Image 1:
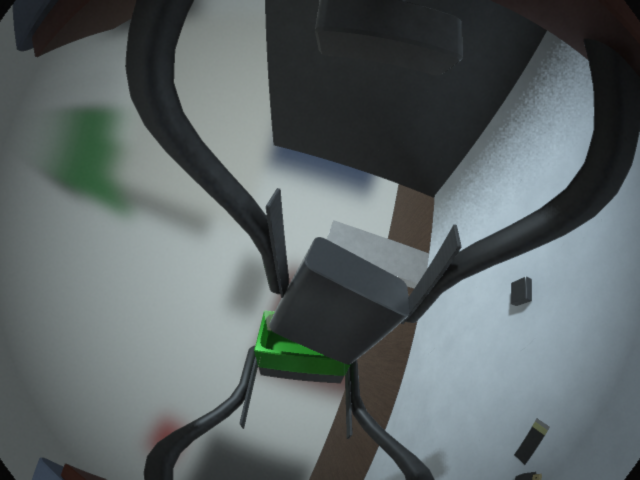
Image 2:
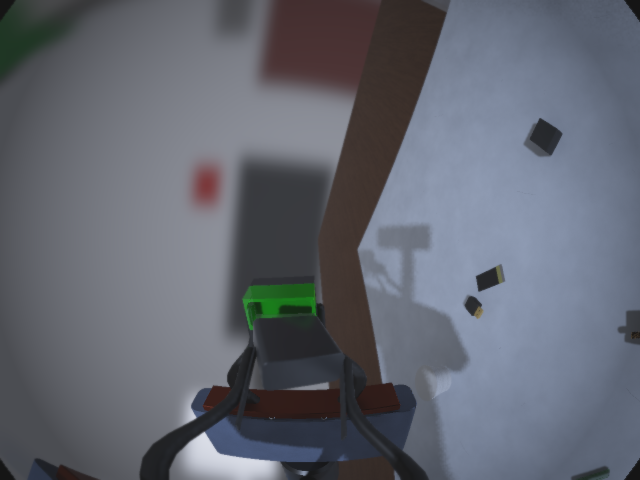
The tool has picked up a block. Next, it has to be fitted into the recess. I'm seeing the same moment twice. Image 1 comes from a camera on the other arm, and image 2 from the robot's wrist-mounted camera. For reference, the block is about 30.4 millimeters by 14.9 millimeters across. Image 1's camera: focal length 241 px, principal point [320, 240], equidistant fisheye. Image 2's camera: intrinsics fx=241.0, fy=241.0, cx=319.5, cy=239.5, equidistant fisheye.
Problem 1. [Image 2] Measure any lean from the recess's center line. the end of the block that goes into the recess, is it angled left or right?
left
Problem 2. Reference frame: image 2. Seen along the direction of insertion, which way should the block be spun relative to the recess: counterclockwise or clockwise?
It should be spun counterclockwise.
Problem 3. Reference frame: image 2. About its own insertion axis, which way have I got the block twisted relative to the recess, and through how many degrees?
Clockwise, through 10.6 degrees.
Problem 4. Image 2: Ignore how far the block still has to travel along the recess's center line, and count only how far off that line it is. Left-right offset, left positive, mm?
-4 mm
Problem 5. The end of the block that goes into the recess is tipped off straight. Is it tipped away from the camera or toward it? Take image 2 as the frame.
away
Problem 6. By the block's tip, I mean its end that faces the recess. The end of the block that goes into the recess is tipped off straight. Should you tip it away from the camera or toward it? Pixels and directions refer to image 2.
toward
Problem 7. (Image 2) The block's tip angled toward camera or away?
away
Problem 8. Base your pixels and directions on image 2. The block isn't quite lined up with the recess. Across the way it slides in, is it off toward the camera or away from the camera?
away
